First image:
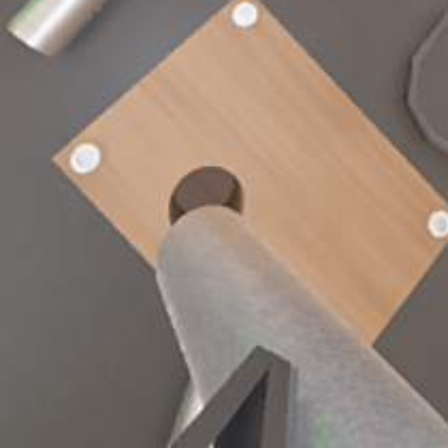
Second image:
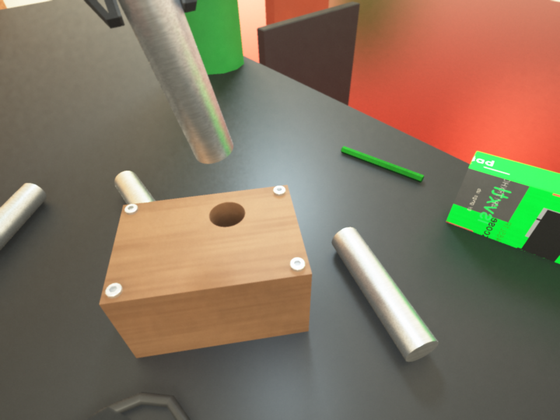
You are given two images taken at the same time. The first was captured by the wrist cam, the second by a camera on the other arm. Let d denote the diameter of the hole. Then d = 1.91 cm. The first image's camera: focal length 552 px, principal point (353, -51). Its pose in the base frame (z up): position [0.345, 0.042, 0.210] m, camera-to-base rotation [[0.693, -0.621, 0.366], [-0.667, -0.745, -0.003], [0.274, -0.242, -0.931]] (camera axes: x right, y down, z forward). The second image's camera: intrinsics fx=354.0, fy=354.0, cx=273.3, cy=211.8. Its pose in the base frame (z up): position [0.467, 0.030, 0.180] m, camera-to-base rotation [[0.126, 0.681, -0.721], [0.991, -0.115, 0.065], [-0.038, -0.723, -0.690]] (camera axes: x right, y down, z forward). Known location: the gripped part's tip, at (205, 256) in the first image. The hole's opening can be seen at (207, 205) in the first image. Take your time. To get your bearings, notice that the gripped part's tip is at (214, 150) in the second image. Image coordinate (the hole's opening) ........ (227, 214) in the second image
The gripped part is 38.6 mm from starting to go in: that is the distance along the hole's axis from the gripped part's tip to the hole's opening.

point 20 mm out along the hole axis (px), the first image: (209, 222)
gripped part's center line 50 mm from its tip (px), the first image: (301, 406)
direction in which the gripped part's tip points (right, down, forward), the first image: [-0.45, 0.16, 0.88]
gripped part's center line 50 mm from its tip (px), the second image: (167, 41)
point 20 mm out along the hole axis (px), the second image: (221, 184)
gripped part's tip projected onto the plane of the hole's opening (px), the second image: (225, 211)
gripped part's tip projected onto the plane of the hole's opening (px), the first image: (202, 214)
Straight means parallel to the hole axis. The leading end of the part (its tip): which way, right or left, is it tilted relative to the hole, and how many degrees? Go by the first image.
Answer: Left, 11°
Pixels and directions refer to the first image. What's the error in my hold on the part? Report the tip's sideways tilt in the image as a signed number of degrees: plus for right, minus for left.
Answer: -11°
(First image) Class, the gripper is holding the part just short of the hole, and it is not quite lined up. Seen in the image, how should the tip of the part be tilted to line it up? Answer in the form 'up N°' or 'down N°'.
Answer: down 4°
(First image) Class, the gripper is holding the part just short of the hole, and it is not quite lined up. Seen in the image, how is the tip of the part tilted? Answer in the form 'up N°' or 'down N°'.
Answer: up 4°
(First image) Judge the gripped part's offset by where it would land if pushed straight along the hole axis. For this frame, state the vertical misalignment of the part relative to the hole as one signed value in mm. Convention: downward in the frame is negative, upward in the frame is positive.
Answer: -2.2 mm
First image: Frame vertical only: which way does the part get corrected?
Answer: Toward the top
